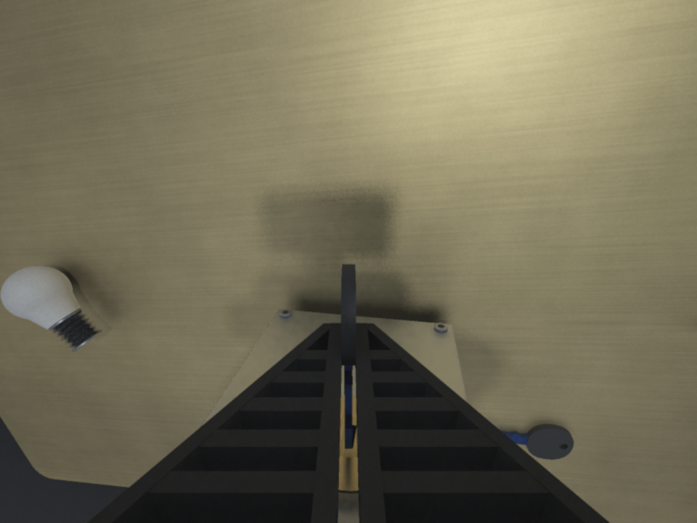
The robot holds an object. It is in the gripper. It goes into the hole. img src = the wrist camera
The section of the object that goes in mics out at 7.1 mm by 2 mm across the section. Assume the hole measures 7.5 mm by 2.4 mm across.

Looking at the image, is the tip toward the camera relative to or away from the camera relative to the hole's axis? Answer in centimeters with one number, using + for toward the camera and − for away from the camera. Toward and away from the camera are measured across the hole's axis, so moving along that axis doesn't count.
0.50
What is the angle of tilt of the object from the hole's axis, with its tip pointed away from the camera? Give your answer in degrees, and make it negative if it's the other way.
-5
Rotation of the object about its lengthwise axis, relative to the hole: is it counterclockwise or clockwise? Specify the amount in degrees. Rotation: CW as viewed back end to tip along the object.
Counterclockwise, 9°
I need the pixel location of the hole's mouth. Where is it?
(350, 436)
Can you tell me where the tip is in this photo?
(348, 445)
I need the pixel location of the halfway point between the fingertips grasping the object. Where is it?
(348, 332)
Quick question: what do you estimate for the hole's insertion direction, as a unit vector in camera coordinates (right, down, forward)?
[0.00, 0.92, 0.40]
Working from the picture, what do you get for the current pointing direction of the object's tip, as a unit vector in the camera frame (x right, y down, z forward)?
[0.00, 0.95, 0.32]
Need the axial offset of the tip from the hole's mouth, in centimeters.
0.25 cm
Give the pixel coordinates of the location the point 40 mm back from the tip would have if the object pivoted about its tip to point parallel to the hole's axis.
(348, 315)
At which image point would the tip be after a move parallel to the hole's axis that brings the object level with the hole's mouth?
(348, 452)
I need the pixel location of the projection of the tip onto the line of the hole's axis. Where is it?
(350, 429)
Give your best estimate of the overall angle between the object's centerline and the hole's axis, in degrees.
5°
